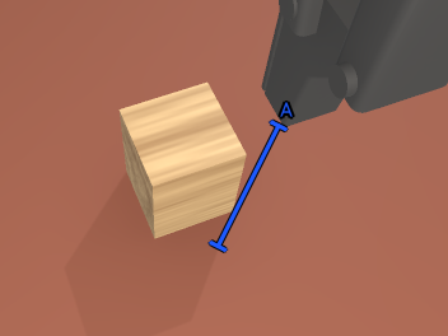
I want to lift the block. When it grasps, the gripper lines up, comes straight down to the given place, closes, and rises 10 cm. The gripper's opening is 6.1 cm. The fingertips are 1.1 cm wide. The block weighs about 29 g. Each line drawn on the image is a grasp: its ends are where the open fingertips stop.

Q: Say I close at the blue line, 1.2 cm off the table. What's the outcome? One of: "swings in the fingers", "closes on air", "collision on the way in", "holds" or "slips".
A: slips
